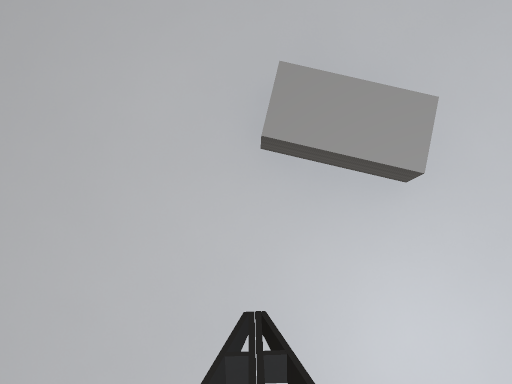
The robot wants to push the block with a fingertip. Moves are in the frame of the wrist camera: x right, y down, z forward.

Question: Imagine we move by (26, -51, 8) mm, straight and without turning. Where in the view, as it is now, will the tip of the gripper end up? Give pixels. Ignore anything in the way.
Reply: (326, 174)

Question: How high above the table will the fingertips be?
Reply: 15 mm

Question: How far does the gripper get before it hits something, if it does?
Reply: All the way

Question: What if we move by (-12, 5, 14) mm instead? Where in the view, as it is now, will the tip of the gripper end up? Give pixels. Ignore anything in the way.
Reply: (222, 322)

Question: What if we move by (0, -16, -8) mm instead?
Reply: (254, 279)

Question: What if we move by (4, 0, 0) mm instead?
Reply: (267, 320)

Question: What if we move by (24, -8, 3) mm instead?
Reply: (323, 294)

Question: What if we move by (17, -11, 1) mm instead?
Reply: (303, 289)
